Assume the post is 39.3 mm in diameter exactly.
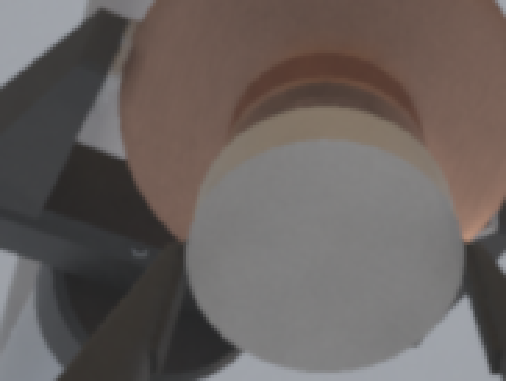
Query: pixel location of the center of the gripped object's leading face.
[324, 222]
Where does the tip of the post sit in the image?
[325, 174]
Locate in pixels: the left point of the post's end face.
[225, 174]
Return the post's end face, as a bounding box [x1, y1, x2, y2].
[226, 82, 425, 257]
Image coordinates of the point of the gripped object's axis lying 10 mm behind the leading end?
[325, 256]
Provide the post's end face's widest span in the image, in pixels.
199 px
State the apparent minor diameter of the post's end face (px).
174 px
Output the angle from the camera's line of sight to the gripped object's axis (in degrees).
32 deg
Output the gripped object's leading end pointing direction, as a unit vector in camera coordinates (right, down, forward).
[-0.01, -0.39, 0.92]
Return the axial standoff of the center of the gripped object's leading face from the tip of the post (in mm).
17 mm
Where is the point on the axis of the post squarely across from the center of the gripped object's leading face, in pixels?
[325, 223]
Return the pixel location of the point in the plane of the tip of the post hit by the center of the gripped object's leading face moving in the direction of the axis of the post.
[324, 173]
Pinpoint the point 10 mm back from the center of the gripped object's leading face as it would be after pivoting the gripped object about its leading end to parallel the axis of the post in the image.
[325, 256]
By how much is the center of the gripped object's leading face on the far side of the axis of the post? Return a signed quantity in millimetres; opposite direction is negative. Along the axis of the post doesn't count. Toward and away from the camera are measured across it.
0
